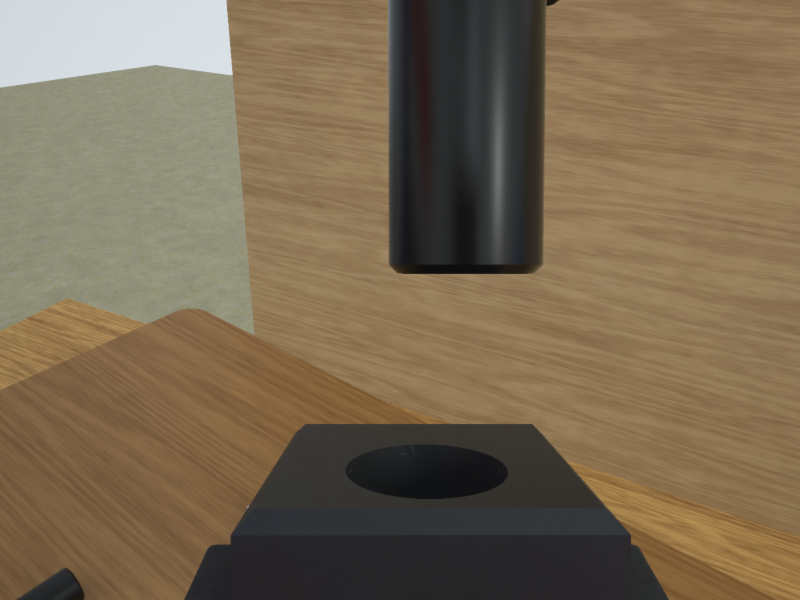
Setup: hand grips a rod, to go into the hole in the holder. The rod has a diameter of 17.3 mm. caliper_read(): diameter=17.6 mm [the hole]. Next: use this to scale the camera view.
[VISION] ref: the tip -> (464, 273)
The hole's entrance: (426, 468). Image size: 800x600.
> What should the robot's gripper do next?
Move the rod 4.2 mm left and 4.0 mm towards the camera. Then slide it straight in.
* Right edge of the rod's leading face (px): (533, 273)
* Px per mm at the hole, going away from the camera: 3.1
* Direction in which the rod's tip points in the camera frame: [0.00, 1.00, 0.05]
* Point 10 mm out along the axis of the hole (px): (426, 377)
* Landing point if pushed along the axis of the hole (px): (463, 457)
